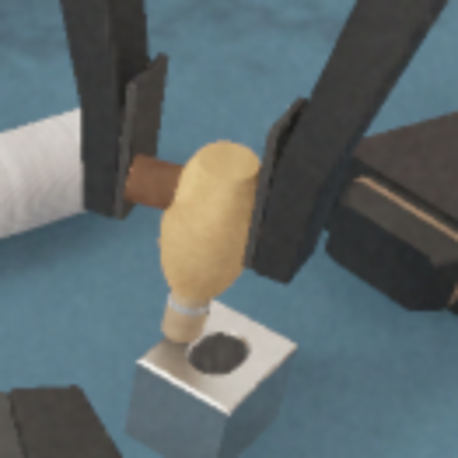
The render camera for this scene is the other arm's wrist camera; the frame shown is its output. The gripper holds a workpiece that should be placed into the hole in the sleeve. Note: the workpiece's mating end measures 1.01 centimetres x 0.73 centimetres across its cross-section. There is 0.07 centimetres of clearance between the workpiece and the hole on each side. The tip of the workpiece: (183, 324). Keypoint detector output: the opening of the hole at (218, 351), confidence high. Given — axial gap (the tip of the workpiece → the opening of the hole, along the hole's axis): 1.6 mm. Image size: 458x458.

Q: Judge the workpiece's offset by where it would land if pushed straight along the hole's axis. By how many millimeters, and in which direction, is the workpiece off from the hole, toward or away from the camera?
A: 3.6 mm away from the camera
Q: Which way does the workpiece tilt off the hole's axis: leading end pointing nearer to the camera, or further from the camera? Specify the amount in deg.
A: nearer, 1.0°
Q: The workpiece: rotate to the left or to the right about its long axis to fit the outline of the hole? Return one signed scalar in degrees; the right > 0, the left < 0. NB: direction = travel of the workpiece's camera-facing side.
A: -19.7
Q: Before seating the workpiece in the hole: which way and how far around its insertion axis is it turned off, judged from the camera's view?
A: counterclockwise 19.7°
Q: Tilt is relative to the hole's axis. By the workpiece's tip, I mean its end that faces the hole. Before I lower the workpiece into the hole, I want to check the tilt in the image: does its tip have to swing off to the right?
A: Yes
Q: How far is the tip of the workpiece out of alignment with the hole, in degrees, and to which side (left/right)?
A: 2.2 degrees, left
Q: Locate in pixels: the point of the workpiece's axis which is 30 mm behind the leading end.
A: (219, 195)
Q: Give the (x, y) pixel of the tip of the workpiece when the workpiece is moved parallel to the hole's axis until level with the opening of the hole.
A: (182, 331)
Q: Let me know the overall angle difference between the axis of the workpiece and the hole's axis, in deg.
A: 2.4°
